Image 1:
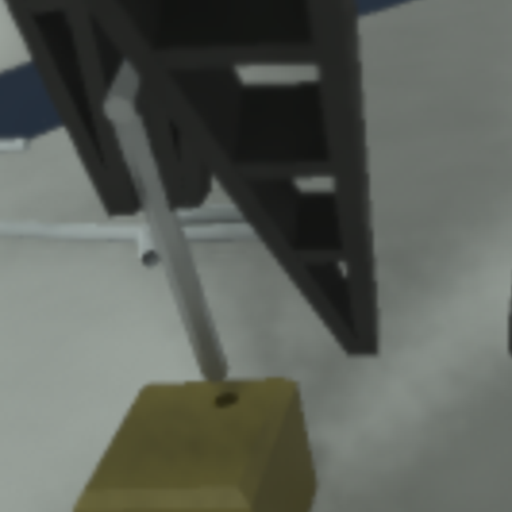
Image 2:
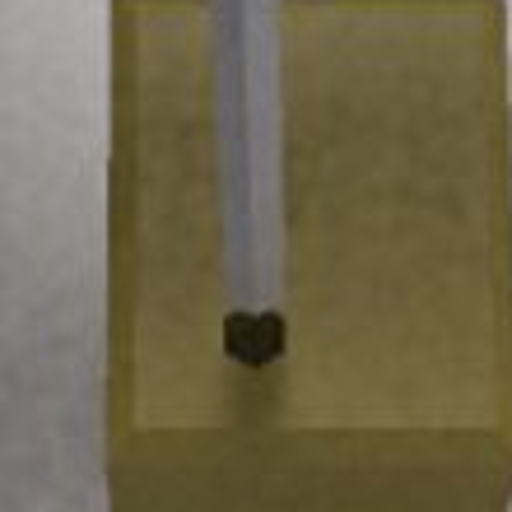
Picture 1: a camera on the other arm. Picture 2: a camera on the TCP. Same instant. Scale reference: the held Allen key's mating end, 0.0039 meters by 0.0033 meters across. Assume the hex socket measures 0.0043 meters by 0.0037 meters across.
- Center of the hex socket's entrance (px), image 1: (225,400)
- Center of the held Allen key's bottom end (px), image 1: (216,374)
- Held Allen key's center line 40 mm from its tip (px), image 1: (138,143)
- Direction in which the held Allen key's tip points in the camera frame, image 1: [0.09, 0.62, 0.78]
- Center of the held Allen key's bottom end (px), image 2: (255,290)
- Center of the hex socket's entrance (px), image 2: (254,335)
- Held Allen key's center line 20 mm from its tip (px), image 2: (246,60)
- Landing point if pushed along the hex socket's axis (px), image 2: (253,316)
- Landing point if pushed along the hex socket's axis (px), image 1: (223,404)
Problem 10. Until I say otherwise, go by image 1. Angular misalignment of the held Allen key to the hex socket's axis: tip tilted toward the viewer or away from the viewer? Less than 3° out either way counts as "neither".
Away
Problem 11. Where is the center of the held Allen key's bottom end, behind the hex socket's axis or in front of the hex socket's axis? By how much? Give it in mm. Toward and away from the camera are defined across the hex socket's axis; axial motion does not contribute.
In front, 1.1 mm
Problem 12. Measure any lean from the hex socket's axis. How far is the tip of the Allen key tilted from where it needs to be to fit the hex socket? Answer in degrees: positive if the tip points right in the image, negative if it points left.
+4.3°
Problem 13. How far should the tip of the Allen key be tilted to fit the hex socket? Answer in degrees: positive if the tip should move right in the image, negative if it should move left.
-4.3°
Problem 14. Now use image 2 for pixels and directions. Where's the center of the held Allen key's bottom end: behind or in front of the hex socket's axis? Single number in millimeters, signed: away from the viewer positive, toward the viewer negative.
1.1
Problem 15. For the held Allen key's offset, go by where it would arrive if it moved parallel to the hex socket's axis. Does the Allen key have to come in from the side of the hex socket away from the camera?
Yes
